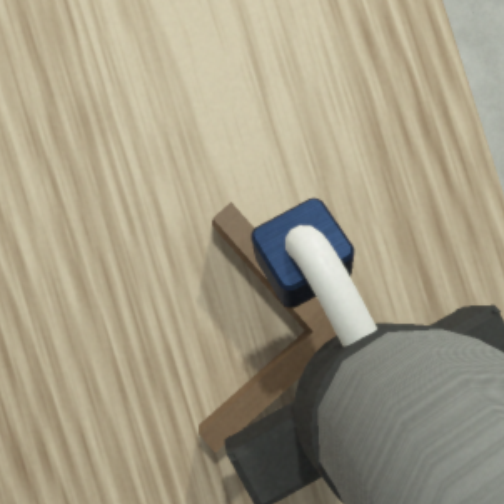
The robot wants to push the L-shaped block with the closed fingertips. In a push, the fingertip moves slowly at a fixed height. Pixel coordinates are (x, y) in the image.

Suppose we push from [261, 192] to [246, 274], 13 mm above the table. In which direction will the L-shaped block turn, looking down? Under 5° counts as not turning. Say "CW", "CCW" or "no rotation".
CCW
